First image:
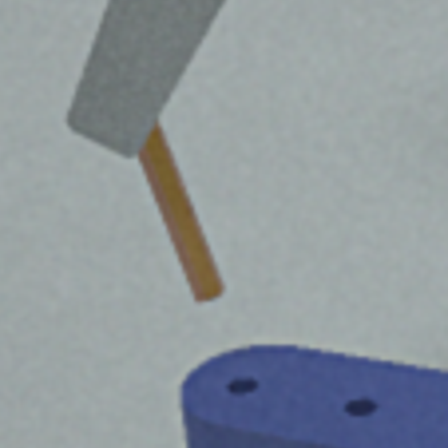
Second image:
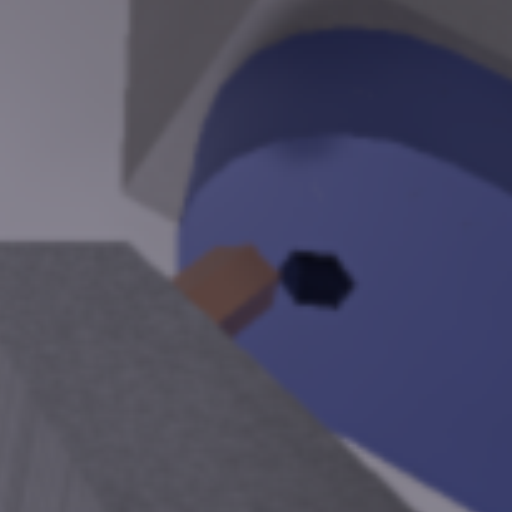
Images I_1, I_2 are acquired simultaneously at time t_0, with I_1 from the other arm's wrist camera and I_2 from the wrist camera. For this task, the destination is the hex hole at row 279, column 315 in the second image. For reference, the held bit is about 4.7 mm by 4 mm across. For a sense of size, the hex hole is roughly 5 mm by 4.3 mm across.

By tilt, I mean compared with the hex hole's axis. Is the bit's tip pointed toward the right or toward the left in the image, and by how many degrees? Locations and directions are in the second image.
Toward the right, 17°
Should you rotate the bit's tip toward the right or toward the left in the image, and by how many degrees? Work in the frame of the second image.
Toward the left, 17°
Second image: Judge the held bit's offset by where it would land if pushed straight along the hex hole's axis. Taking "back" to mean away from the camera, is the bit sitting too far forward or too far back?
too far forward
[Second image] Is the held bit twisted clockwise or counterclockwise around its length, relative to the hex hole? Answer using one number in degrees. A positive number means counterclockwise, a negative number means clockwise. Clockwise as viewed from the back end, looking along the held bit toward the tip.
18
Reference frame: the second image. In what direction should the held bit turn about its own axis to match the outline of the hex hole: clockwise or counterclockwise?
clockwise
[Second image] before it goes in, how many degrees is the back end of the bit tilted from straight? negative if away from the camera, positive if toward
+10°
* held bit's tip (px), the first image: (211, 297)
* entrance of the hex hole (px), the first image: (242, 386)
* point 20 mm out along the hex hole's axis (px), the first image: (229, 256)
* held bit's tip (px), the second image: (245, 274)
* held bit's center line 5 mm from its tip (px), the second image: (214, 298)
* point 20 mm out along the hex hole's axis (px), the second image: (293, 457)
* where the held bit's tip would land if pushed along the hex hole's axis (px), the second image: (260, 189)
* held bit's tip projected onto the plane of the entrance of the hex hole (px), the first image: (219, 365)
